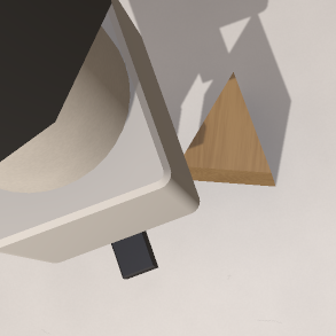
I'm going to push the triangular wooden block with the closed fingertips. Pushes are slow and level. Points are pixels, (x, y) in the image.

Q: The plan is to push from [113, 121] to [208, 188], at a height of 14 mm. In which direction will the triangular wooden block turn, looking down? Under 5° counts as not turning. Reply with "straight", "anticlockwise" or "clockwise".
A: anticlockwise
